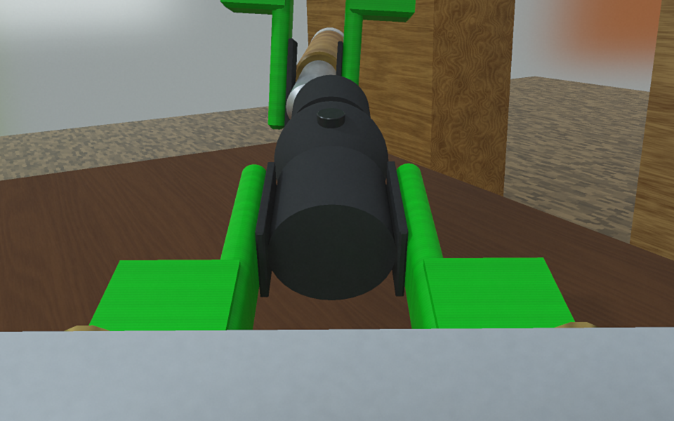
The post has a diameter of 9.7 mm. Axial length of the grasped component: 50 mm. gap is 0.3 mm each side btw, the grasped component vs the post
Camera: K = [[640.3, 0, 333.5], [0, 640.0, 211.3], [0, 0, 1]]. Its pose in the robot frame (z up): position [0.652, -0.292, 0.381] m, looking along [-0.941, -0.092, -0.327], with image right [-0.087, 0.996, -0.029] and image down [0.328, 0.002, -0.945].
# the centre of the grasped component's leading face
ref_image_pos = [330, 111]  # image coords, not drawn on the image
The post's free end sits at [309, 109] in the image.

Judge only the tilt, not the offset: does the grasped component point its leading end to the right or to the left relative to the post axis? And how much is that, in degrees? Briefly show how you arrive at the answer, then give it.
Leading end at [330, 111]
50 mm back along its center line: [331, 253]
If it were straight, that would be at [316, 191]
The difference has a component of 14.3 px to the right
At about 7.59 px/mm, that's 14.3 / 7.59 = 1.9 mm
Its tail end leans asin(1.9 / 50) = 2° that way, so its leading end points to the left
Final answer: 2 degrees left
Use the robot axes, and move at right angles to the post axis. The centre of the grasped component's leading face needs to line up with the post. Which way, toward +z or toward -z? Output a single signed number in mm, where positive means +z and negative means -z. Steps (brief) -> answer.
Move to the right ≈ -4.5 mm, along [-0.06, 1.00, -0.03]
Move toward the bottom of the picture ≈ -0.1 mm, along [-0.03, -0.03, -1.00]
z: -4.5 × -0.03 + -0.1 × -1.0 = 0.2 mm
Final answer: 0.2
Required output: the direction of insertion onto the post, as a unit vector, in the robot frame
[-1.00, -0.05, 0.03]
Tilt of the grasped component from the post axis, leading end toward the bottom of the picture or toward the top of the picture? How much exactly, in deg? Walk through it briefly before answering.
Leading end at [330, 111]
50 mm back along its center line: [331, 253]
If it were straight, that would be at [316, 191]
The difference has a component of 64.4 px toward the bottom of the picture
At about 7.05 px/mm, that's 64.4 / 7.05 = 9.1 mm
Its tail end leans asin(9.1 / 50) = 10° that way, so its leading end points toward the top of the picture
Final answer: 10 degrees up
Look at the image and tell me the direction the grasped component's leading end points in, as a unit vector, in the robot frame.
[-0.97, -0.09, 0.21]
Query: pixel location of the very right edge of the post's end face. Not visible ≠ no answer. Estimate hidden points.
[324, 109]
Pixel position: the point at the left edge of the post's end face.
[293, 109]
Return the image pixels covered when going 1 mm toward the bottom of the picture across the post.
4.9
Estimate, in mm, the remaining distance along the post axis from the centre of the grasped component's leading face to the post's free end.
Hard to tell when looking along the axis: roughly 0 to 6 mm. A side view would help.
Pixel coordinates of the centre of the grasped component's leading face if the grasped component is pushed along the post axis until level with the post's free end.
[331, 109]
